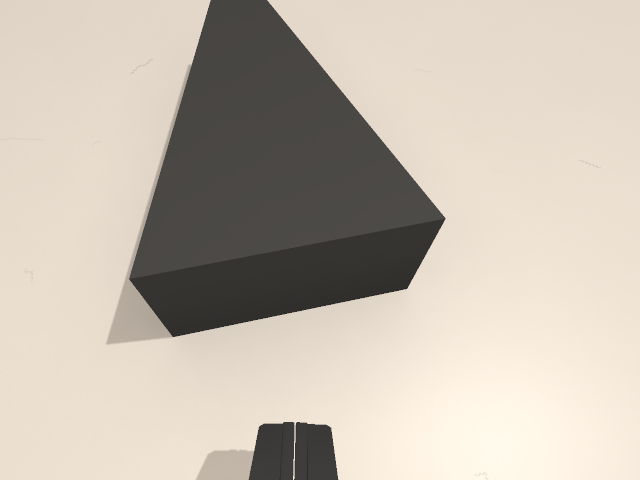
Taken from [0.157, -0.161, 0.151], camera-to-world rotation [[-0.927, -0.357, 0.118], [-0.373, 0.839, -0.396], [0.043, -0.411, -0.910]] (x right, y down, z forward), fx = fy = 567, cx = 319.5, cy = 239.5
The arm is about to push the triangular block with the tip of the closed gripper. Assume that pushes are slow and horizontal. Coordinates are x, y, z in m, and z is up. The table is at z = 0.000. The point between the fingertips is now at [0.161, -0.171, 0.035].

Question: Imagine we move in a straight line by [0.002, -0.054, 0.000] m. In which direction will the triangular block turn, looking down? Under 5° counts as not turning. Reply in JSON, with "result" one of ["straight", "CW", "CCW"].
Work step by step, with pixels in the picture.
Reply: The push goes from [294, 436] to [378, 206].
In the picture, it goes mostly up.
The center of mass is at [270, 180]. Projected to the push's height, it's at [268, 154].
The push's line passes right of the center of mass.
Pushing up, right of the center of mass, turns it counterclockwise.
Answer: {"result": "CCW"}

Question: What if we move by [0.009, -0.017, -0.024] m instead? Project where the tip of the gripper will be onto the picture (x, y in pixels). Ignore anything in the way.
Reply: [289, 363]

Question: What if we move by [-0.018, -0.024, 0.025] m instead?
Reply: [448, 324]

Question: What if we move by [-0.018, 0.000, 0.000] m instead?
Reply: [384, 475]
